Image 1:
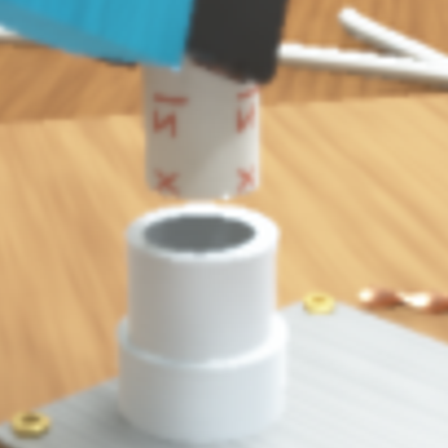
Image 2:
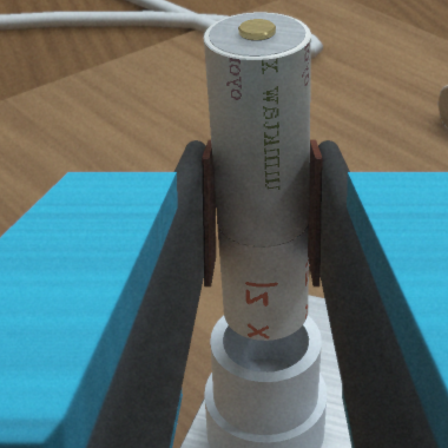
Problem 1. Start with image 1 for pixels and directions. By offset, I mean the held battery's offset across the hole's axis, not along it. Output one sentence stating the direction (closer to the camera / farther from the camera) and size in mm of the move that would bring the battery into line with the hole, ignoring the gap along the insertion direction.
Move it 0.7 mm closer to the camera.
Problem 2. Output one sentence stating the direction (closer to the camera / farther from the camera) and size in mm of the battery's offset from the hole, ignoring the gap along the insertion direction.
The battery is 0.7 mm farther from the camera.
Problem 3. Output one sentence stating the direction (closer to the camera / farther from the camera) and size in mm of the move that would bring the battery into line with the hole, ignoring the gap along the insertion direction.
Move it 0.7 mm closer to the camera.
